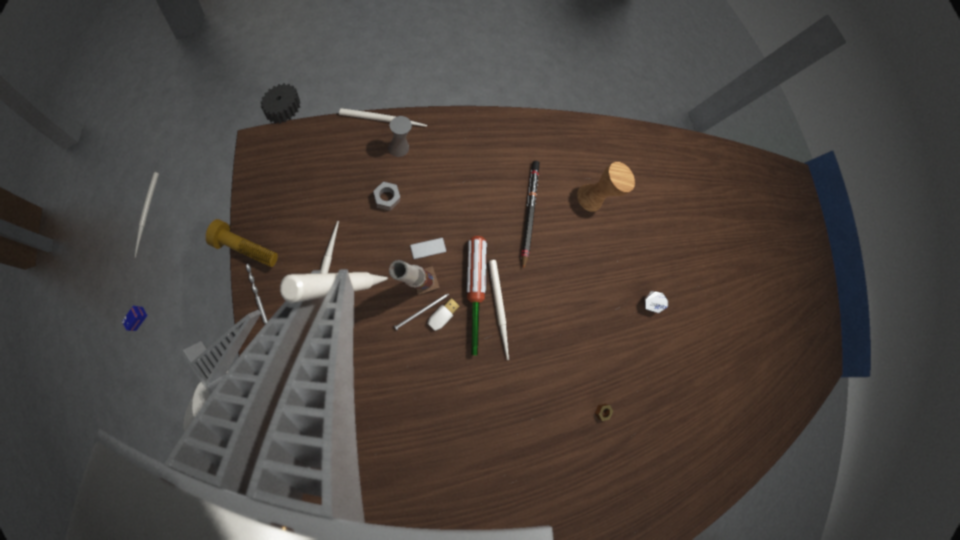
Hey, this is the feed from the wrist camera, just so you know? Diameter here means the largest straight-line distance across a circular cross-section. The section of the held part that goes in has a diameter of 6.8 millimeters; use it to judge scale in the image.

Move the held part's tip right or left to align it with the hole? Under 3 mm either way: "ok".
ok

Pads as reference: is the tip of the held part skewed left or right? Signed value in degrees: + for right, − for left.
0

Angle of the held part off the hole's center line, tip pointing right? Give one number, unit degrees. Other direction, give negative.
0

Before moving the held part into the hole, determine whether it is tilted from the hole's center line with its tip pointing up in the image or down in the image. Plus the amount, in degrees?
5° up

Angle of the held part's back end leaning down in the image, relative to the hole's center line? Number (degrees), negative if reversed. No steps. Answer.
+5

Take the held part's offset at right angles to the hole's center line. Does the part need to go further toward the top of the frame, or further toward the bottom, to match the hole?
Further toward the top

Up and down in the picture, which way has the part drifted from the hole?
Down

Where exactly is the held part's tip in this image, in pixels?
(386, 278)

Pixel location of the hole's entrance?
(398, 270)

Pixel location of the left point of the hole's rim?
(390, 270)

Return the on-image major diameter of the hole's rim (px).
16

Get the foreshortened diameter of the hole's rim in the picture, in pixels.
15

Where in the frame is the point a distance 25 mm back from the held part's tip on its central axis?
(374, 279)

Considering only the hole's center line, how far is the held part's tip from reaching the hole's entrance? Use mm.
Can't tell exactly when looking along the axis: probably 19 to 43 mm. A look from the side would help.

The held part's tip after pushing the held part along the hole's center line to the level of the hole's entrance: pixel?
(395, 280)

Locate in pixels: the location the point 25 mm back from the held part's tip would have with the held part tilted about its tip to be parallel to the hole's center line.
(374, 275)
